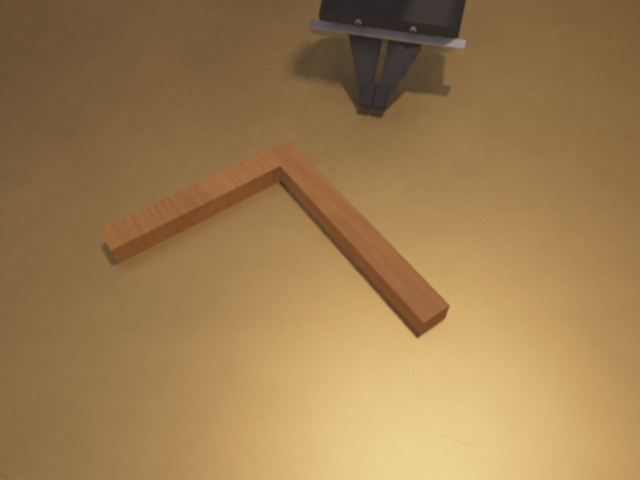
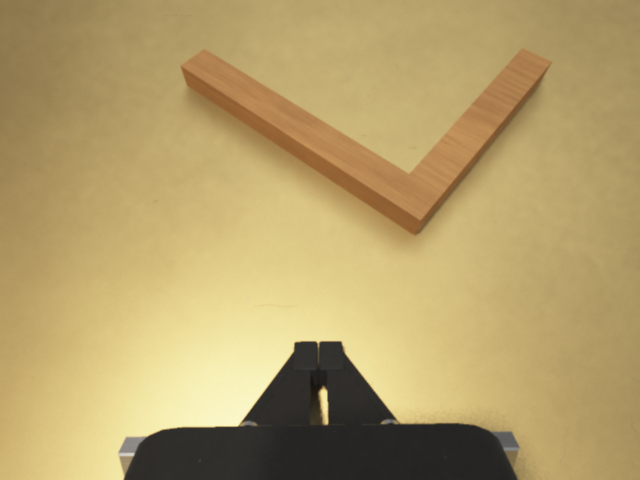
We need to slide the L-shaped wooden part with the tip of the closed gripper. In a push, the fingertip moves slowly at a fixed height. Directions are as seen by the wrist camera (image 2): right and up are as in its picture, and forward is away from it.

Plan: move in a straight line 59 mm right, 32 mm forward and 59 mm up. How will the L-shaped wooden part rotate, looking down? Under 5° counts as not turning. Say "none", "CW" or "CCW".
CCW
